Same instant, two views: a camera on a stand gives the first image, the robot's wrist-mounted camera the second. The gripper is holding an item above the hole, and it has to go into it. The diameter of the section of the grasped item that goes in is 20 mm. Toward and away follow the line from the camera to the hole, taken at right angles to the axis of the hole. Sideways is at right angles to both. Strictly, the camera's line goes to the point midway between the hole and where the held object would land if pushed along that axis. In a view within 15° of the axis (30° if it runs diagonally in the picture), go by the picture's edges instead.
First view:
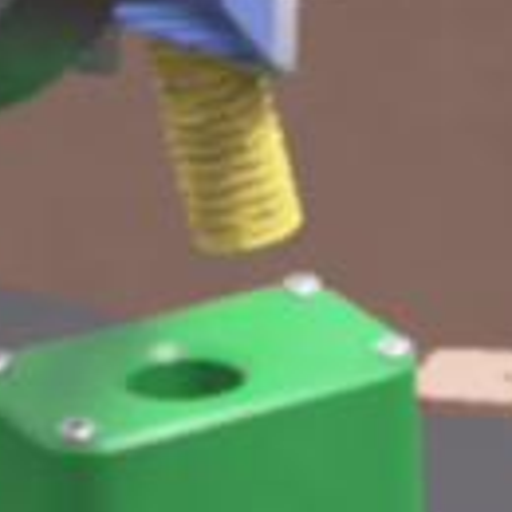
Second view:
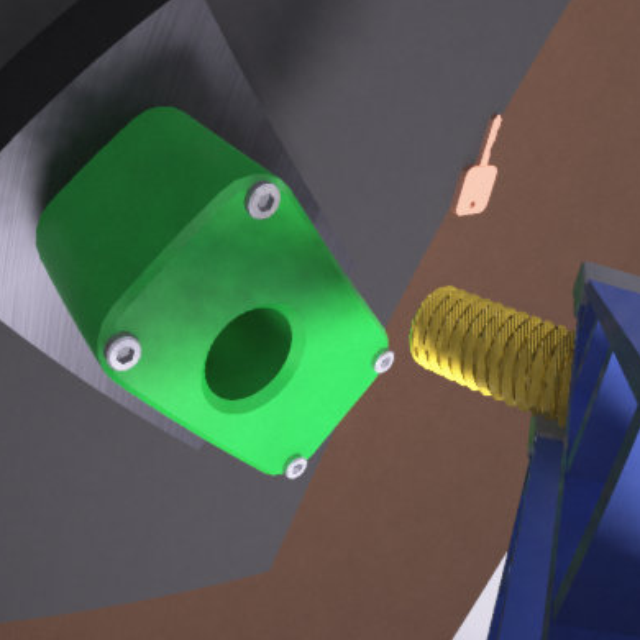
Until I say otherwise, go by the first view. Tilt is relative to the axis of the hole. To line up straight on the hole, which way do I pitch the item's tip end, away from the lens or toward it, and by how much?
Away from the lens, 4°

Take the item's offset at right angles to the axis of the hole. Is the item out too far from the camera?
Yes

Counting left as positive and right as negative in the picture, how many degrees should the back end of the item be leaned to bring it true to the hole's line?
-10°

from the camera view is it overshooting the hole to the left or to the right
to the right
